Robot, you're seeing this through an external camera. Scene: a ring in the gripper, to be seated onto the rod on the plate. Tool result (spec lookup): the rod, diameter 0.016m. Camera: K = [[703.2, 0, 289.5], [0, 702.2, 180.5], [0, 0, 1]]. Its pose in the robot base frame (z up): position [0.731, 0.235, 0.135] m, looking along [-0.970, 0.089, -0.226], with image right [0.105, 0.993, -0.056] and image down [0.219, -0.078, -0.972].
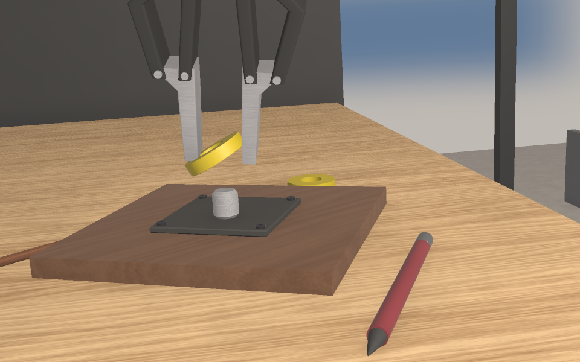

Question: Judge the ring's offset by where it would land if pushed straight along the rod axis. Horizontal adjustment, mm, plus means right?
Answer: 2.2 mm
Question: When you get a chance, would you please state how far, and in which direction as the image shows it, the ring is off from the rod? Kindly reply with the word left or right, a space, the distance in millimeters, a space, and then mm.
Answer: left 2.2 mm
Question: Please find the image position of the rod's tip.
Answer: [224, 189]
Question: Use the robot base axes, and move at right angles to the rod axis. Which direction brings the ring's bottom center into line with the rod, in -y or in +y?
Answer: +y
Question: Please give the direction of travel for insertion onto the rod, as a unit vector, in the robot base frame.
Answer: [0.00, 0.00, -1.00]
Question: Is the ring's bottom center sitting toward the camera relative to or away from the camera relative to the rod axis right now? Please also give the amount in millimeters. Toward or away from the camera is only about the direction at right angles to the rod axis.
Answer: Unclear from this view: somewhere between 10.0 mm toward and 2.0 mm away. A closer look or another angle would help.
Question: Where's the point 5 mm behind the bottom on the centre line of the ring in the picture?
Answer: [214, 152]
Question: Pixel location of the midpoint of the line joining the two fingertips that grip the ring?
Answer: [221, 155]
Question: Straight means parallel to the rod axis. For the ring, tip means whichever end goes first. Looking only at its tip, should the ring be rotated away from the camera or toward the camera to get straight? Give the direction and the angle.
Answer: Away from the camera, 4°
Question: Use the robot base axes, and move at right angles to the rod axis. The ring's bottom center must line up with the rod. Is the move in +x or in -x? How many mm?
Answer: Can't tell exactly from this view: somewhere between 6.0 mm -x and 6.0 mm +x. I'd look again from closer, or from another side.
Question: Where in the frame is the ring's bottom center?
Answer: [218, 159]
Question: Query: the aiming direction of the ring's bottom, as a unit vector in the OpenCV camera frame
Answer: [0.53, 0.83, 0.19]
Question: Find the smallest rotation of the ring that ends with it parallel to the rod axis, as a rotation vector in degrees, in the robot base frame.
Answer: [-28, 3, 0]
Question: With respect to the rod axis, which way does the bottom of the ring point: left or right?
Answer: Right
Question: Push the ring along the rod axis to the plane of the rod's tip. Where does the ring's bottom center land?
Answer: [221, 190]
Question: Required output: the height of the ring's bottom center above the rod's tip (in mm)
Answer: 19.9 mm
